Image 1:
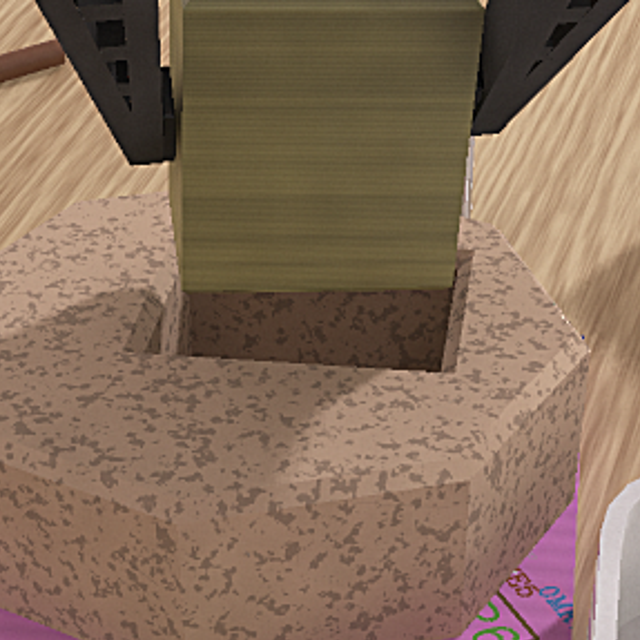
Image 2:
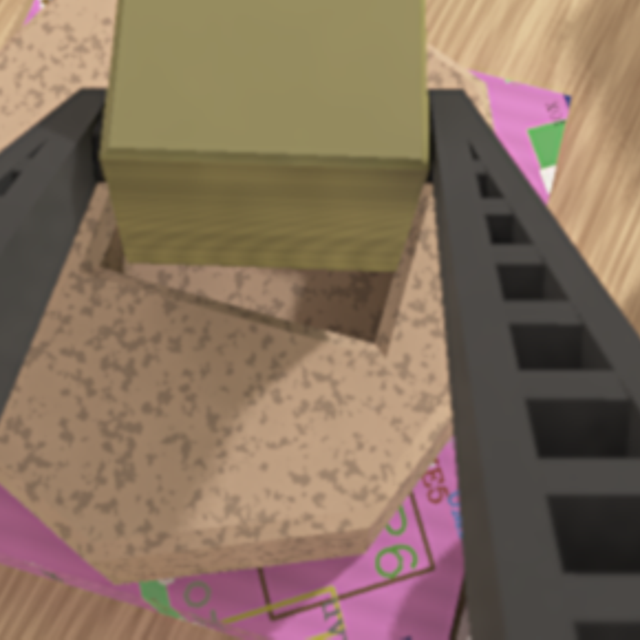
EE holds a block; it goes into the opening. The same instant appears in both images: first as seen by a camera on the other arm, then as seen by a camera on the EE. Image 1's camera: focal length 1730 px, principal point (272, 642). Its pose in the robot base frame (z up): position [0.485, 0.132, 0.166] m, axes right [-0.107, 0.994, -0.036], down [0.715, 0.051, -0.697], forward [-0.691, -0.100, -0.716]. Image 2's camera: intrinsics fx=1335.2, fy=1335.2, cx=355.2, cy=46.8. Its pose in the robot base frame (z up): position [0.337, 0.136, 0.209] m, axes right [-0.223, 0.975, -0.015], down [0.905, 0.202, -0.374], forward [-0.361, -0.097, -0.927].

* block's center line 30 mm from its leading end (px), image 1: (318, 17)
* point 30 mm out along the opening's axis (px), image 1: (303, 77)
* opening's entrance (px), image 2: (268, 199)
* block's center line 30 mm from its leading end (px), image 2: (269, 77)
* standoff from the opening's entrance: 7 mm
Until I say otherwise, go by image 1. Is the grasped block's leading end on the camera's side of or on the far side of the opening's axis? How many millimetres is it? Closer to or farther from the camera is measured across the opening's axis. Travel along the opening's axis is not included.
0 mm
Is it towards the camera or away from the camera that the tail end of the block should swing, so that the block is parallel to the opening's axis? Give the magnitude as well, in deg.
0 degrees
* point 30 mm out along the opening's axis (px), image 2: (257, 103)
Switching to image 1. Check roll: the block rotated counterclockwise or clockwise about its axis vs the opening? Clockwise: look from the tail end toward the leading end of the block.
counterclockwise
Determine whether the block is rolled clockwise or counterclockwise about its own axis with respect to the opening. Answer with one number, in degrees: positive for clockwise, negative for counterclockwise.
-15
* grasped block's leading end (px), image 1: (305, 247)
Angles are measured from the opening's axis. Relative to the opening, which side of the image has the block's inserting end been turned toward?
Left
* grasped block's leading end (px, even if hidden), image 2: (266, 176)
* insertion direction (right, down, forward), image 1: [0.02, 0.77, 0.63]
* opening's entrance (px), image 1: (305, 298)
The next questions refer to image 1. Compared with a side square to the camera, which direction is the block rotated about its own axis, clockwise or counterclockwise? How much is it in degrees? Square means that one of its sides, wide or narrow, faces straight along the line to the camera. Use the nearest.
counterclockwise, 8 degrees
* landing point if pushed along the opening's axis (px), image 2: (268, 197)
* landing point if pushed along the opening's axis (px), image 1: (305, 297)
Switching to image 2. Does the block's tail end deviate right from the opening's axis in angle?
yes
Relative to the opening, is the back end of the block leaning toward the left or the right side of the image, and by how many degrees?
Toward the right side, 3 degrees
